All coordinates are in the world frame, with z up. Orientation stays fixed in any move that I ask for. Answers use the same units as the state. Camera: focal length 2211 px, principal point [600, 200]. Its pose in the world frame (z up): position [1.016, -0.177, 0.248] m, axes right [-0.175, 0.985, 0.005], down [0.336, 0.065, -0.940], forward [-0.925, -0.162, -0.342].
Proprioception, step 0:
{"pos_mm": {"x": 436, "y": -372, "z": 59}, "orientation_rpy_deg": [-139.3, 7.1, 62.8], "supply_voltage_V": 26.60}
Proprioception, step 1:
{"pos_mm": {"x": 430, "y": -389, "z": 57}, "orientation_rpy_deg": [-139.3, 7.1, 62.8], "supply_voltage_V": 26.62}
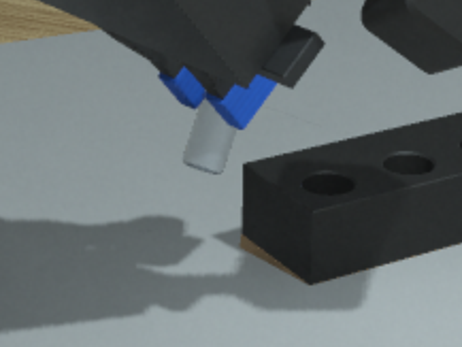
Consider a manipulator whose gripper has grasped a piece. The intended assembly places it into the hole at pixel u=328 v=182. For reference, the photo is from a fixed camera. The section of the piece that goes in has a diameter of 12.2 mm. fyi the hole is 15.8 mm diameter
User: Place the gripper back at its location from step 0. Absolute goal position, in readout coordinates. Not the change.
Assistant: {"x": 436, "y": -372, "z": 59}
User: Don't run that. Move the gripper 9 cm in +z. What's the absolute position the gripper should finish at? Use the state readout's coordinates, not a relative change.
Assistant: {"x": 430, "y": -389, "z": 147}
